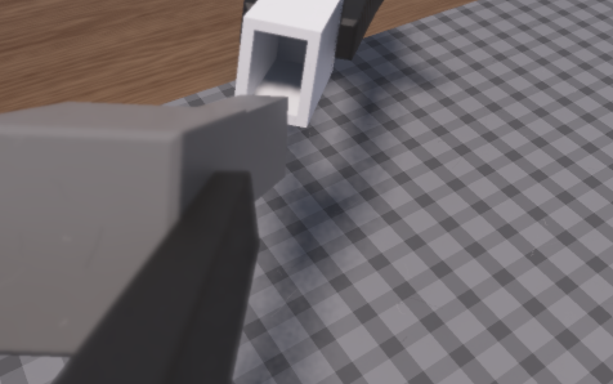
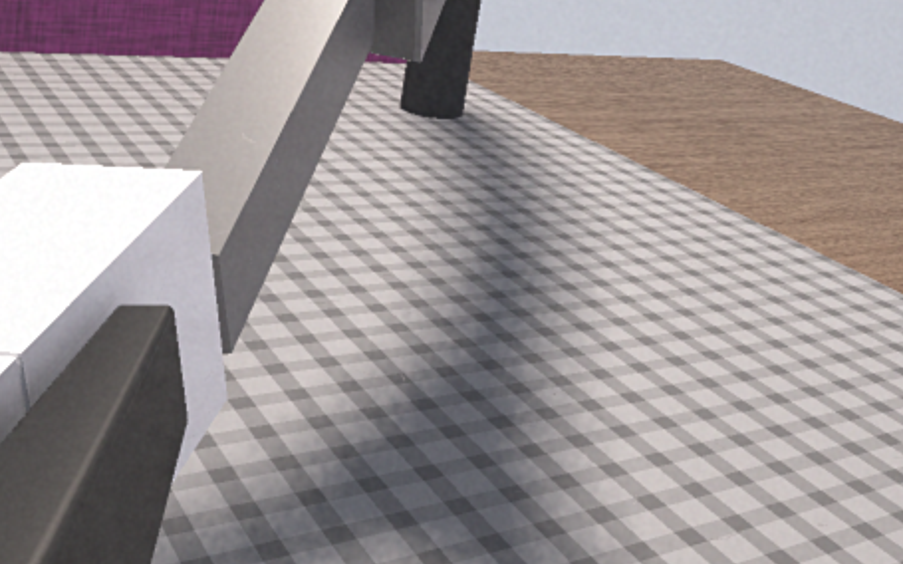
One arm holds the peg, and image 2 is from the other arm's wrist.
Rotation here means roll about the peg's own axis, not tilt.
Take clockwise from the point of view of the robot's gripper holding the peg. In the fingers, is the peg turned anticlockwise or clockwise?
clockwise

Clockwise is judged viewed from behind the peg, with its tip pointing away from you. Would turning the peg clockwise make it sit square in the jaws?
no
